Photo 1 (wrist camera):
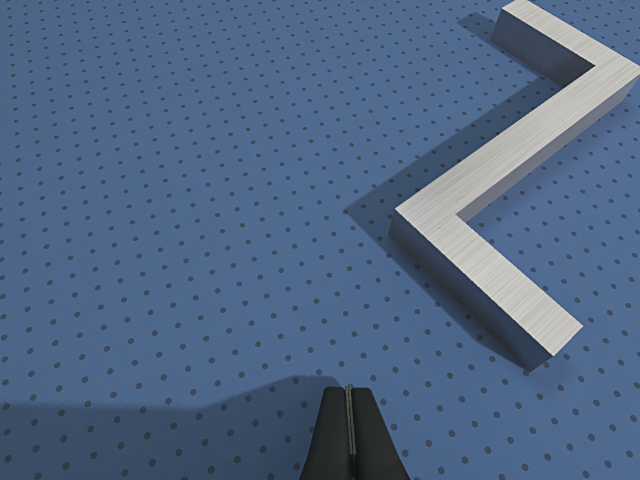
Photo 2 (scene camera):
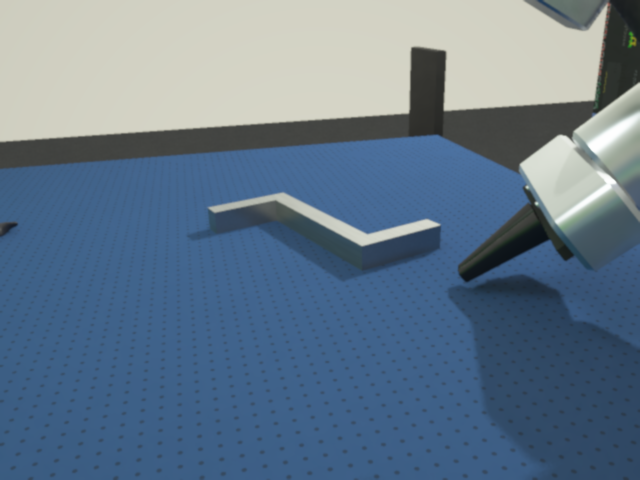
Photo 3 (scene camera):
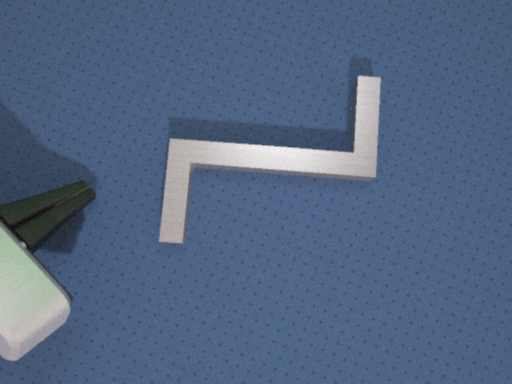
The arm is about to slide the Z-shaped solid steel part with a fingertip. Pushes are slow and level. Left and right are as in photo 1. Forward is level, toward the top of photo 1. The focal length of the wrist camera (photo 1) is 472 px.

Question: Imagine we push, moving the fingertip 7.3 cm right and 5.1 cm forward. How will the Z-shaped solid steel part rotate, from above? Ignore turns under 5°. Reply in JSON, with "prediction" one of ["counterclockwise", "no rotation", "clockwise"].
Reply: {"prediction": "counterclockwise"}

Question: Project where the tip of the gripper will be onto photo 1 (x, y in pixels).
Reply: (532, 260)

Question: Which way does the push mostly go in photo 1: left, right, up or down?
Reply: right

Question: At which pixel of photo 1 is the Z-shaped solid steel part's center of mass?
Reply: (524, 147)

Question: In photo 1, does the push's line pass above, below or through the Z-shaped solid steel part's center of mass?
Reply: Below it

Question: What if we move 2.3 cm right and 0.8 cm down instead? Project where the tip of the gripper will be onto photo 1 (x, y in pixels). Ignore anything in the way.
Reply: (413, 401)
